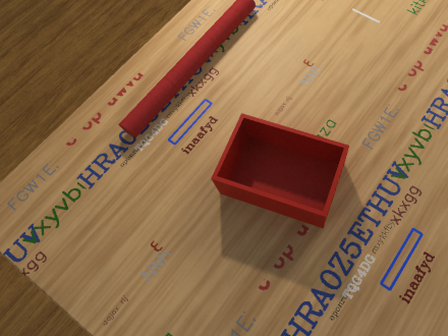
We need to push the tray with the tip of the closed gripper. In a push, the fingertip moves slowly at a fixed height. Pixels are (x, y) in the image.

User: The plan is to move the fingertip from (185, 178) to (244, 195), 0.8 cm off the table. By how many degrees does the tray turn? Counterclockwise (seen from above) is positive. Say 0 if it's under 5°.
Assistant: 18
